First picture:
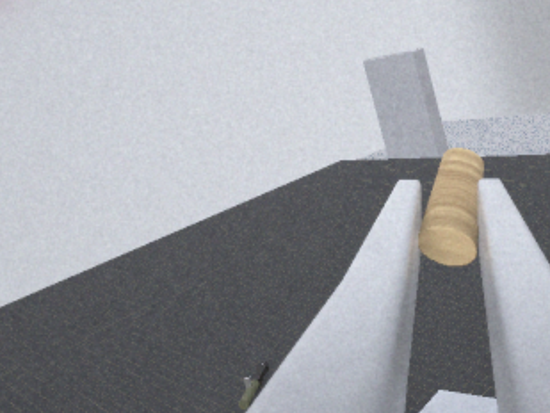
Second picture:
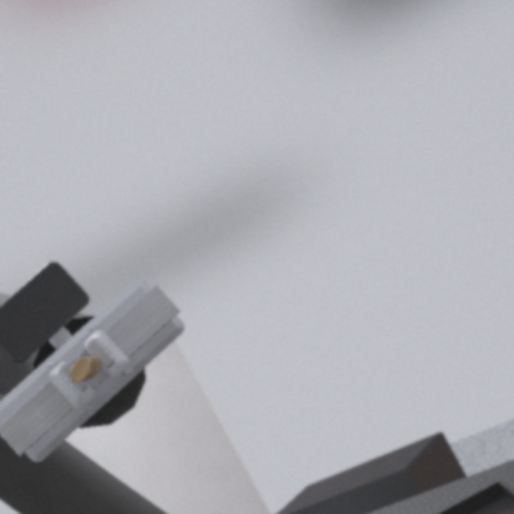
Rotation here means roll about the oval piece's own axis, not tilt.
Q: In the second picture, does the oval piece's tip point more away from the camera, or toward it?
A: toward
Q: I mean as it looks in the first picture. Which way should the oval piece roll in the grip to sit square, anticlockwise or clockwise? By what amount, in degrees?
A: 16 deg anticlockwise
